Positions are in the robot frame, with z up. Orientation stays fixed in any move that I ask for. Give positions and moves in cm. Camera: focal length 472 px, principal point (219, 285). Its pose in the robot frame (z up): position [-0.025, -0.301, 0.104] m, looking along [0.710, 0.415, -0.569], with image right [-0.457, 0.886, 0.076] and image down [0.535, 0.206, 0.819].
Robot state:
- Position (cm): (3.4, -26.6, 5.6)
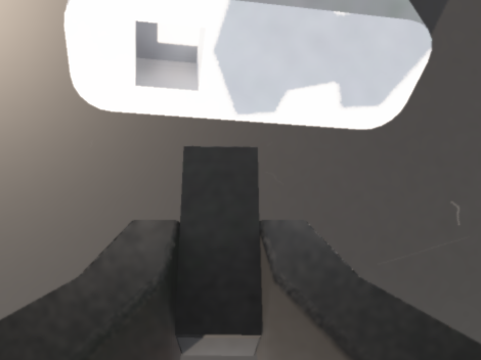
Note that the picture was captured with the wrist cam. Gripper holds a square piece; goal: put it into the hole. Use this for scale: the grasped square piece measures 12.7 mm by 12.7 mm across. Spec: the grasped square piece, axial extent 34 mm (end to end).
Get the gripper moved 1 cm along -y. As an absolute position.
(3.4, -27.6, 5.6)
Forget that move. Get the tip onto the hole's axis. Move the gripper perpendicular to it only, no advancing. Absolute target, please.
(3.0, -27.7, 5.6)
